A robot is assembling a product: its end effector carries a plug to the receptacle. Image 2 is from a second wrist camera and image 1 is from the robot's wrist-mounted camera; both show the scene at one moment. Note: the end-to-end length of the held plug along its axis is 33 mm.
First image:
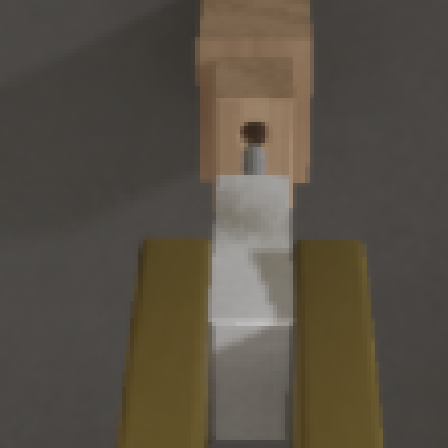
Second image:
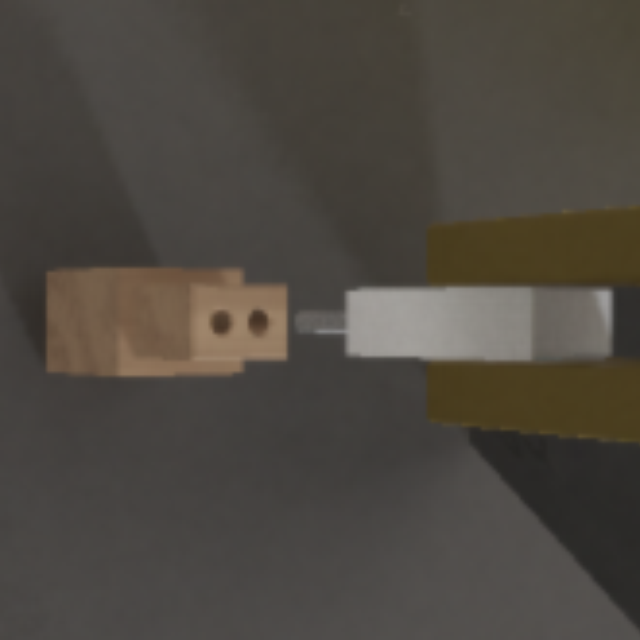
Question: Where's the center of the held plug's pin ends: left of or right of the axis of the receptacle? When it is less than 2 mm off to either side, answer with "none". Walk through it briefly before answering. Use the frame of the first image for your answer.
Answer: Leading end at (253, 177), receptacle at (253, 158)
Gap along the axis ≈ 9.5 mm
Pushed straight in, it lands at (253, 133)
Its miss has a component of 0.3 px left
Scale that way ≈ 10.0 px/mm
Offset = 0.3 / 10.0 = 0.0 mm
So: none
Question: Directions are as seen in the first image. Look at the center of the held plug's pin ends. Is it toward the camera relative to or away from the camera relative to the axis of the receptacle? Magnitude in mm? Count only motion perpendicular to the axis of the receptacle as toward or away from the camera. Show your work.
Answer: The first image: leading end at (253, 177), receptacle at (253, 158)
The second image: leading end at (320, 322), receptacle at (241, 322)
Let g be the gap along the axis, d the offset away from the first image's camera, and s the offset to the right in the first image
s ≈ 0.0 mm
In the first image it looks 1.9 mm out along the axis: 0.46 g + 0.89 d = 1.9
In the second image it looks 8.0 mm out along the axis: 0.62 g - 0.79 d + 0.01 s = 8.0
Solving: g = 9.4 mm, d = -2.7 mm
So: 2.7 mm toward
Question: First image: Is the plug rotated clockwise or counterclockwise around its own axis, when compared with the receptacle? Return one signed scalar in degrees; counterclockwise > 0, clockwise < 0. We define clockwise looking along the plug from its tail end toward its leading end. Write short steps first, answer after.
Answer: Across its leading end, its midline runs from (243, 177) to (263, 178)
Matched to the receptacle, that would run from (243, 177) to (263, 178)
So it's rolled about 0°
So: 0
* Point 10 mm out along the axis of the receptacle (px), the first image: (253, 206)
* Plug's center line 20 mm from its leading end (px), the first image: (251, 292)
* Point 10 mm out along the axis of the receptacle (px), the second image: (303, 322)
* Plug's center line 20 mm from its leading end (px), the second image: (466, 322)
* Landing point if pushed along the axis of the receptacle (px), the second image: (262, 321)
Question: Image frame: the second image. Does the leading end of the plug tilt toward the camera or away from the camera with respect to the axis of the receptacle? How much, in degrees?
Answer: 0°
